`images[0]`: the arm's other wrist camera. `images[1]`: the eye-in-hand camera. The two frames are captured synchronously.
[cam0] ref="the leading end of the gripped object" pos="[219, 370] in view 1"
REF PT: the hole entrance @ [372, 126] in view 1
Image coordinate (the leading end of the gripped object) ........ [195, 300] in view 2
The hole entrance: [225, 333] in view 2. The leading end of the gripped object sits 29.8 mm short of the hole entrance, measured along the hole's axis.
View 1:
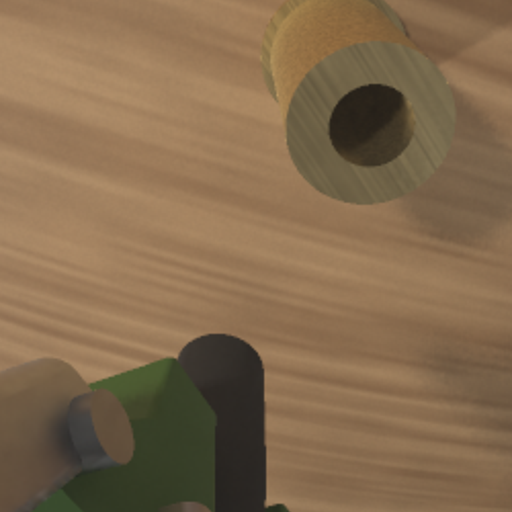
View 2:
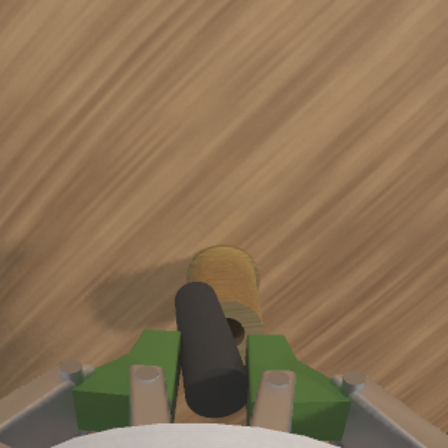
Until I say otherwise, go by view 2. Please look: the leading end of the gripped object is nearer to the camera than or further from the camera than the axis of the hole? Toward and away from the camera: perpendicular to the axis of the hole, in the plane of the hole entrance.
Nearer

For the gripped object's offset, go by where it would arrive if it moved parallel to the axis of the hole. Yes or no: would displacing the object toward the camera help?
No

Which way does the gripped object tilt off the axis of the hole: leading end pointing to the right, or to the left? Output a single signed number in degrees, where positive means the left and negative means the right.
+8.4

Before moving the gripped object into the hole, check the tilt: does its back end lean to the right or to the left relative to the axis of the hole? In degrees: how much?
Right, 8.4°
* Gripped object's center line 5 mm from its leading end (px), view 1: [216, 392]
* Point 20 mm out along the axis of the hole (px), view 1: [401, 180]
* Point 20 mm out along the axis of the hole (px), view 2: [226, 368]
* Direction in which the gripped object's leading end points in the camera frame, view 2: [-0.15, -0.32, 0.93]
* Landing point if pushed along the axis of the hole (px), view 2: [198, 253]
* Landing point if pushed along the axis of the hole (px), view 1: [221, 255]

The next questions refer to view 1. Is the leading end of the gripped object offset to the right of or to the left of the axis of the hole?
Left

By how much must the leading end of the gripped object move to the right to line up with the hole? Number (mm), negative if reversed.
+27.5
